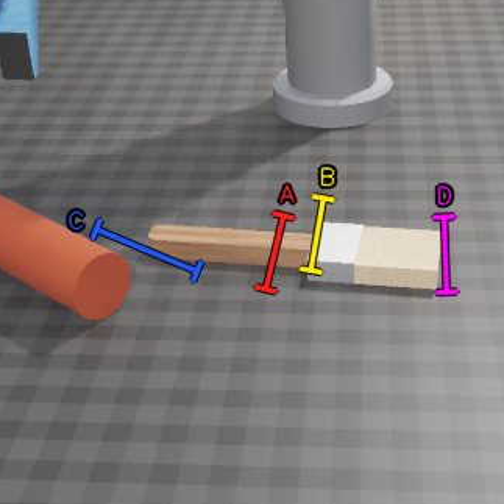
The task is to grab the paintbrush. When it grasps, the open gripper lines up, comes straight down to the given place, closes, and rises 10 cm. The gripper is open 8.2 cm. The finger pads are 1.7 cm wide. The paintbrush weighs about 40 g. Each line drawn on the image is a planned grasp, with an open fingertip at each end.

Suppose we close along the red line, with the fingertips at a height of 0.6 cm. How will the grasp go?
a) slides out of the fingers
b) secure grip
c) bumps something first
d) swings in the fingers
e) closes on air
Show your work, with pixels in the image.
Open fingertips: (265, 289) and (283, 215)
Way in: clear.
The fingers overlap it by 0.6 cm from their tips.
Width at the pads: 1.8 cm
Once gripped, the pads press on it head-on.
Weight: about 40 g
Center of mass: (317, 251), 2.4 cm horizontally from the middle of where it's gripped
The pads can hold that.
Answer: b
